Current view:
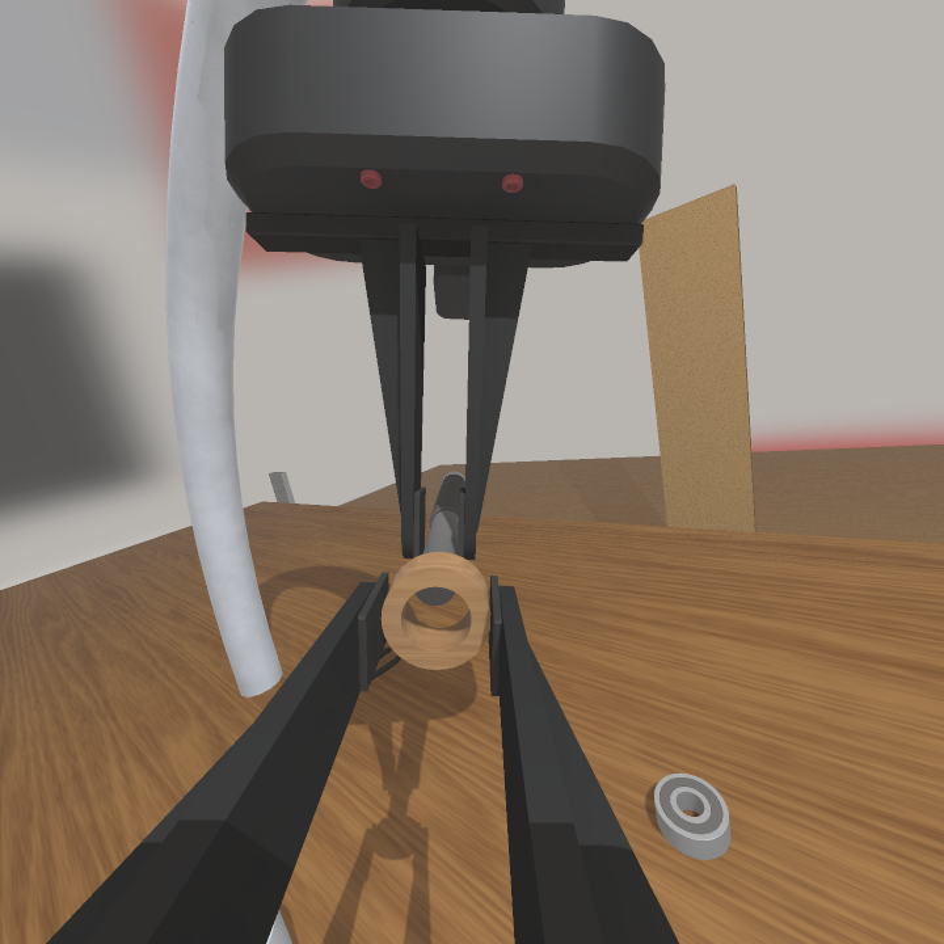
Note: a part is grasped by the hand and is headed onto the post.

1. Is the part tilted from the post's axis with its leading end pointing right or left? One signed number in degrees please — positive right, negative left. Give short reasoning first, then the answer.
Leading end at [439, 598]
10 mm back along its center line: [436, 619]
If it were straight, that would be at [436, 619]
The difference has a component of 0.0 px right
At about 4.57 px/mm, that's 0.0 / 4.57 = 0.0 mm
Its rear end leans asin(0.0 / 10) = 0° that way
Answer: 0
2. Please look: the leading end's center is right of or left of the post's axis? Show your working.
Leading end at [439, 598], post at [435, 586]
Gap along the axis ≈ 7.4 mm
Pushed straight on, it lands at [441, 585]
Its miss has a component of 6.3 px right
Scale that way ≈ 3.84 px/mm
Offset = 6.3 / 3.84 = 1.6 mm
Answer: right
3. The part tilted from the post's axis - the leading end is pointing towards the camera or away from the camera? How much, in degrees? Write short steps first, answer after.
If it were straight, the part would be seen about 27° from end-on
It's seen about 27° from end-on
Its rear end leans 27 - 27 = 0°
Answer: 0 degrees
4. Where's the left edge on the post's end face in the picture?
[414, 582]
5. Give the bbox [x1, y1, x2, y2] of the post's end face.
[413, 566, 456, 605]
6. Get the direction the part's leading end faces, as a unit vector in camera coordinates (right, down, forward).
[-0.01, -0.16, 0.99]
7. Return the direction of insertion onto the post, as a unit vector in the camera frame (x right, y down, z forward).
[-0.01, -0.16, 0.99]
